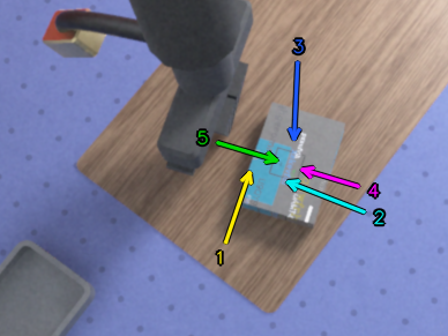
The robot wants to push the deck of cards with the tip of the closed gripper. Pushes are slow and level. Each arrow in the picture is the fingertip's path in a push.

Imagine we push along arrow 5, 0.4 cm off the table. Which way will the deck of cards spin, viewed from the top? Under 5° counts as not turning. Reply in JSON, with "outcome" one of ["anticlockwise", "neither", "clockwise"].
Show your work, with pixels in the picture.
The push goes from [217, 142] to [276, 160].
In the picture, it goes mostly right.
The center of mass is at [292, 164].
The push's line passes through the center of mass.
Pushing right, through the center of mass, slides it with almost no turn.
Answer: {"outcome": "neither"}
